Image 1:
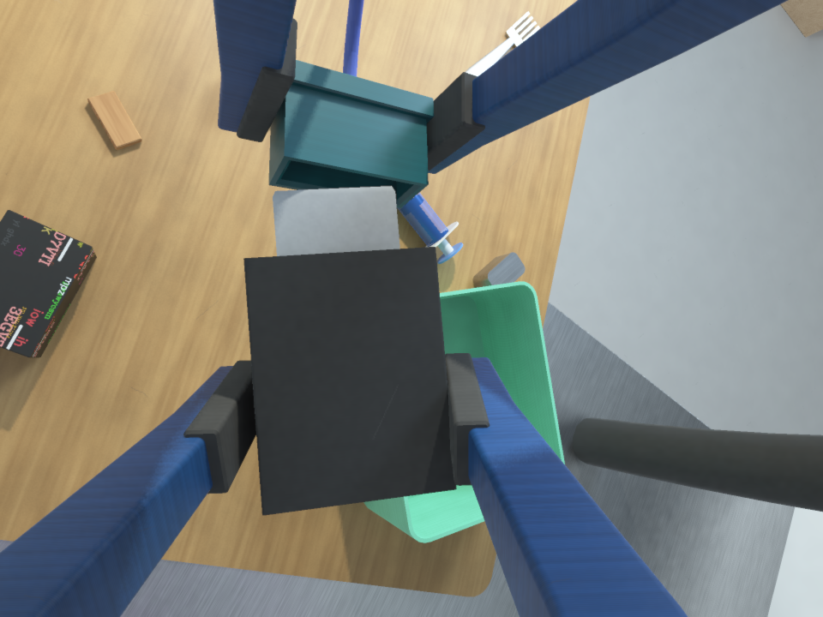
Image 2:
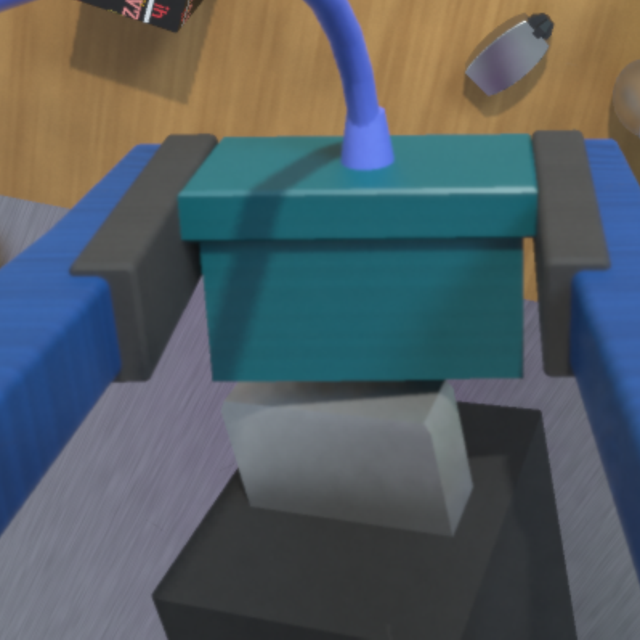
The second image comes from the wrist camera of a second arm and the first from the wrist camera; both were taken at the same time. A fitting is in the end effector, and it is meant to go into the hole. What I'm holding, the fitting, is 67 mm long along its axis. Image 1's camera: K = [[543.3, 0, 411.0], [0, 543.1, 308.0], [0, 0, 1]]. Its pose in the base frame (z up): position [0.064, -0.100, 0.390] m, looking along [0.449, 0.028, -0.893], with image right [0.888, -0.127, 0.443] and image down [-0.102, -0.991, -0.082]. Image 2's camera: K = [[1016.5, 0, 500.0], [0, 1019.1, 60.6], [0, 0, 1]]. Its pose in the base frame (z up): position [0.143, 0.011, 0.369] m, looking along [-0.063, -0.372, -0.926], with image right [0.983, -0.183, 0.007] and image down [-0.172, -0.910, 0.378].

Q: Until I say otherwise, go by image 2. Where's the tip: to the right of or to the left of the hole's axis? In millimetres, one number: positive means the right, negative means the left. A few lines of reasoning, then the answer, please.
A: Tip at [333, 390], hole at [375, 344]
Gap along the axis ≈ 4.3 mm
Pushed straight in, it lands at [331, 358]
Its miss has a component of 44.4 px to the left
Scale that way ≈ 8.34 px/mm
Offset = 44.4 / 8.34 = 5.3 mm
Answer: -5.3

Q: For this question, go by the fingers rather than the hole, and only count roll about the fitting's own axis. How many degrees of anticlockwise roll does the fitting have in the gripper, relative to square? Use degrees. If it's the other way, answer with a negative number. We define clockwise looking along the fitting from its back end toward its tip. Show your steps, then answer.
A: Across its tip, its midline runs from [239, 380] to [435, 401]
Square in the fingers, that would run from [249, 369] to [427, 414]
So it's rolled about 9° clockwise
Answer: -9

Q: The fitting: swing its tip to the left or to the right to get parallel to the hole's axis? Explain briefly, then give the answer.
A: Tip at [333, 390]
30 mm back along its center line: [379, 570]
If it were straight, that would be at [345, 597]
The difference has a component of 35.4 px to the right
At about 7.79 px/mm, that's 35.4 / 7.79 = 4.5 mm
Its back end leans asin(4.5 / 30) = 9° that way, so its tip points to the left
Answer: right

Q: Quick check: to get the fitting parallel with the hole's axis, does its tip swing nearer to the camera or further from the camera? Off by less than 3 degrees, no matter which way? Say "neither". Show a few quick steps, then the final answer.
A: Tip at [333, 390]
30 mm back along its center line: [379, 570]
If it were straight, that would be at [345, 597]
The difference has a component of 19.1 px further from the camera
At about 5.69 px/mm, that's 19.1 / 5.69 = 3.4 mm
Its back end leans asin(3.4 / 30) = 7° that way, so its tip points nearer to the camera
Answer: further

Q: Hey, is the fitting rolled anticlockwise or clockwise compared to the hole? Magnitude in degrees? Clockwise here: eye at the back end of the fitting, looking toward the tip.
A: 18 degrees anticlockwise

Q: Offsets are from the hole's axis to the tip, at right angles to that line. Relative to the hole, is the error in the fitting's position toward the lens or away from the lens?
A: Toward the lens

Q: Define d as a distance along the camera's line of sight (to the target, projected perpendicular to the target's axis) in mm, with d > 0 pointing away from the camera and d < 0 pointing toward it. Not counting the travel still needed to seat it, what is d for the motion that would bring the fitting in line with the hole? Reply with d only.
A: 2.4
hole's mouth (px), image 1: [349, 184]
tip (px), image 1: [334, 192]
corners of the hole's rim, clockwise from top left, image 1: [292, 162], [415, 186], [397, 203], [280, 182]
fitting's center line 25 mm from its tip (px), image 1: [342, 298]
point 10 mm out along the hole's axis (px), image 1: [349, 223]
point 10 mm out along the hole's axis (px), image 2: [378, 415]
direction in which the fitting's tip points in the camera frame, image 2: [-0.14, -0.91, -0.38]
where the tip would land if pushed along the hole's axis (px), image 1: [334, 175]
